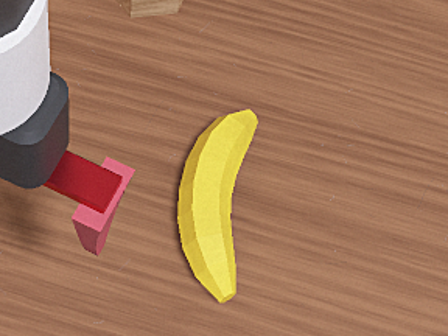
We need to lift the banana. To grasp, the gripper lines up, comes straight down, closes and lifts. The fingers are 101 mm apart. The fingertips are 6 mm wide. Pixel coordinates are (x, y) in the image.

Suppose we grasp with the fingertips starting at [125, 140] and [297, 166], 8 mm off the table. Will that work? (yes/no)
yes
